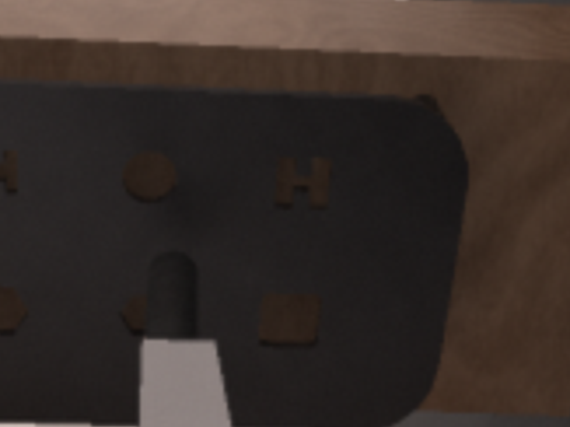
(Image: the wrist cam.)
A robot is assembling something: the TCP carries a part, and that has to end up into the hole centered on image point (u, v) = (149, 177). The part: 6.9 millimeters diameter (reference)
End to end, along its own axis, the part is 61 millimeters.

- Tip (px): (172, 273)
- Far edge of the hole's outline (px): (149, 203)
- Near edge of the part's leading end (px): (172, 250)
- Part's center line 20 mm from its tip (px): (171, 338)
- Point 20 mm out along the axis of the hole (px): (148, 233)
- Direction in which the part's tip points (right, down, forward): [0.00, -0.54, 0.84]
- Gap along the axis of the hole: 10.7 mm
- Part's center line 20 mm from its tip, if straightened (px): (174, 338)
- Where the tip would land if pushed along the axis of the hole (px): (172, 243)
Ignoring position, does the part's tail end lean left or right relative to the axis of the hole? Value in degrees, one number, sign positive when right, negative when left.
-1
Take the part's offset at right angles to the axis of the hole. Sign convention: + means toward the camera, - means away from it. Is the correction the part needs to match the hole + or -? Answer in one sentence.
The correction is +.
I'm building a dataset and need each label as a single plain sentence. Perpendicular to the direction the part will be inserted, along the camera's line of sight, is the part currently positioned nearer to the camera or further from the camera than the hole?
It is positioned further from the camera.
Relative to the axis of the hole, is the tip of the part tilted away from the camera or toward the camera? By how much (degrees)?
0 degrees
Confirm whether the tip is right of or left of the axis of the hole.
Right
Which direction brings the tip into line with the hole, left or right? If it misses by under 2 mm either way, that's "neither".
Left
